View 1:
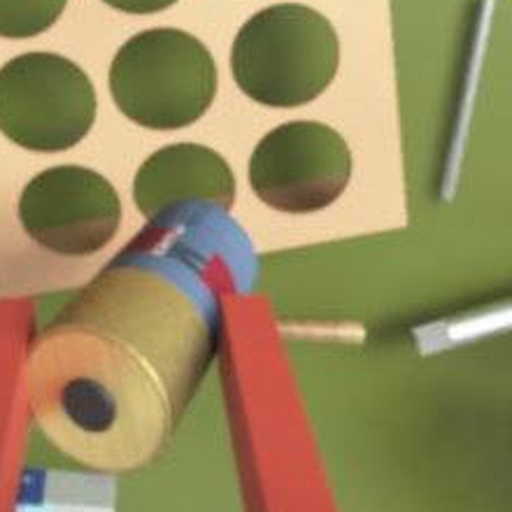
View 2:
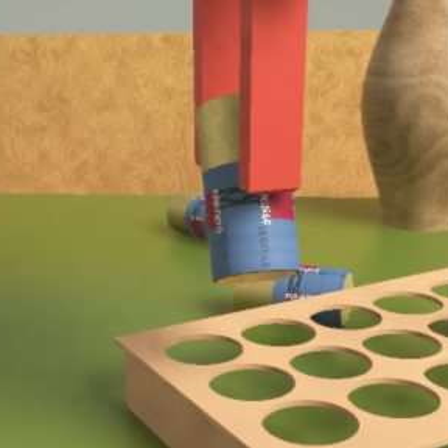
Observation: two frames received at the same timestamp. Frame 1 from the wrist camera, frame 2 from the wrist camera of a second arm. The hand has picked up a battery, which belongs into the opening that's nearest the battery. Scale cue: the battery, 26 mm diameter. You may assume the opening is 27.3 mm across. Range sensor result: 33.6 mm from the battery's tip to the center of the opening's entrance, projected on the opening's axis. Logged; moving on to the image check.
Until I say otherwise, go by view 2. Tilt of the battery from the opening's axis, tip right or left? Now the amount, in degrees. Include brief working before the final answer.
Tip at [256, 277]
50 mm back along its center line: [239, 107]
If it were straight, that would be at [260, 97]
The difference has a component of 21.1 px left
At about 3.58 px/mm, that's 21.1 / 3.58 = 5.9 mm
Its tail end leans asin(5.9 / 50) = 7° that way, so its tip points right
Answer: right, 7 degrees

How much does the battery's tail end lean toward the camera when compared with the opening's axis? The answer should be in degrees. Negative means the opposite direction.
-24

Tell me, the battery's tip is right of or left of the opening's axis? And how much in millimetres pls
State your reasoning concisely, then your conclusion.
Tip at [256, 277], opening at [251, 381]
Gap along the axis ≈ 33.6 mm
Pushed straight in, it lands at [254, 381]
Its miss has a component of 3.1 px right
Scale that way ≈ 3.22 px/mm
Offset = 3.1 / 3.22 = 1.0 mm
Answer: right, 1.0 mm

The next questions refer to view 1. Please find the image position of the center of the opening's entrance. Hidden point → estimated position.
[184, 190]

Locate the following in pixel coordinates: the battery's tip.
[198, 255]

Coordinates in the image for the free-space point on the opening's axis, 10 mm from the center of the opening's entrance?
[187, 208]

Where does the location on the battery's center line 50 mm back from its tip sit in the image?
[90, 402]

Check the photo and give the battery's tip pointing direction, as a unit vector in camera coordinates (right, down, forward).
[0.39, -0.25, 0.88]

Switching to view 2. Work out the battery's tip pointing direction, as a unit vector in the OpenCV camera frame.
[0.10, 0.99, 0.00]

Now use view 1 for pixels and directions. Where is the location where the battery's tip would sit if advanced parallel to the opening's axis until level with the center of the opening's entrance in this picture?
[186, 187]
